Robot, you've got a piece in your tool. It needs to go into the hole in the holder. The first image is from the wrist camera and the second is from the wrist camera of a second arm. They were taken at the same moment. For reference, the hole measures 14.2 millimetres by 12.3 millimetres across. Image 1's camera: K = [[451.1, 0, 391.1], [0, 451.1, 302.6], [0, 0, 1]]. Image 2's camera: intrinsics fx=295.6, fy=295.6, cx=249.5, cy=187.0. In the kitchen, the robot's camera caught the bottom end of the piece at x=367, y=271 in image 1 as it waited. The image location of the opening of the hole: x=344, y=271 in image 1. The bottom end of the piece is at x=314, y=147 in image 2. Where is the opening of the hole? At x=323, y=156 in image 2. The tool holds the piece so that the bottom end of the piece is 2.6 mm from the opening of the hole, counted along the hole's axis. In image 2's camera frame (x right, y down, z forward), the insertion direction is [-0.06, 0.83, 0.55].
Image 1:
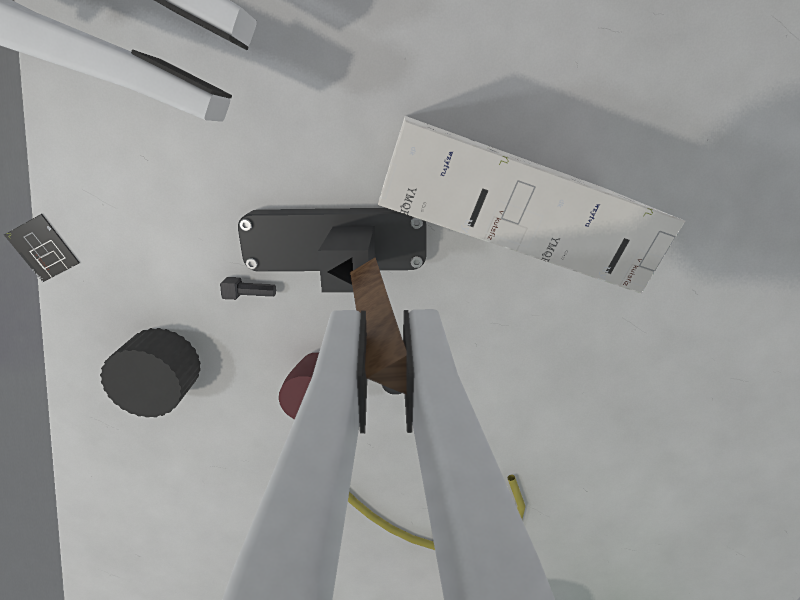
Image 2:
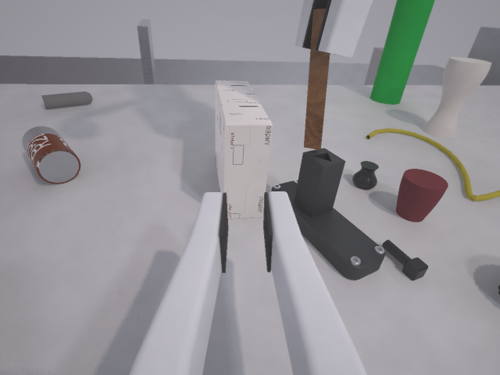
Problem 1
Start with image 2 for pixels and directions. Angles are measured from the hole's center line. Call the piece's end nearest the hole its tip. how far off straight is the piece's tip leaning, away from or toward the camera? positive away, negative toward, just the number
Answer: -6.8°
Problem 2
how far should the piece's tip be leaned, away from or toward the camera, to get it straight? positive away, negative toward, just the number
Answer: +6.8°
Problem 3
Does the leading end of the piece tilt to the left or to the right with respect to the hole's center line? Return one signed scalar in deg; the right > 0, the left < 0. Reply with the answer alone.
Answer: 6.3
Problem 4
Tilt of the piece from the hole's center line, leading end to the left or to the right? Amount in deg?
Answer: right, 6.3°
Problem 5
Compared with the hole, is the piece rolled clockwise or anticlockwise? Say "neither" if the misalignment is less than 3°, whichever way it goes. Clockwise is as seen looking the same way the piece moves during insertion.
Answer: neither
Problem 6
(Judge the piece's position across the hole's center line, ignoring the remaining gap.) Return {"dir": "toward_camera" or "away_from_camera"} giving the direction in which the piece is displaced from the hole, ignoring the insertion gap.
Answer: {"dir": "away_from_camera"}
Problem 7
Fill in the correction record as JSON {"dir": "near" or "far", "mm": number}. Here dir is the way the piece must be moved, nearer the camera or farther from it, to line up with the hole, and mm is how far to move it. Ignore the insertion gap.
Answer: {"dir": "near", "mm": 7.0}
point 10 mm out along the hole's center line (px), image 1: x=341, y=279
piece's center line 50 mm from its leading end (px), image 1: x=379, y=318
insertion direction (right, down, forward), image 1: [0.03, -0.40, 0.92]
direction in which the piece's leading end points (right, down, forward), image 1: [-0.13, -0.40, 0.91]
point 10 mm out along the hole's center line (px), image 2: x=326, y=143
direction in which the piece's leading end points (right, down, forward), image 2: [0.01, 0.91, 0.42]
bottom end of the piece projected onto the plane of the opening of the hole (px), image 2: x=313, y=150
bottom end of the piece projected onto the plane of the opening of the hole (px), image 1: x=367, y=269
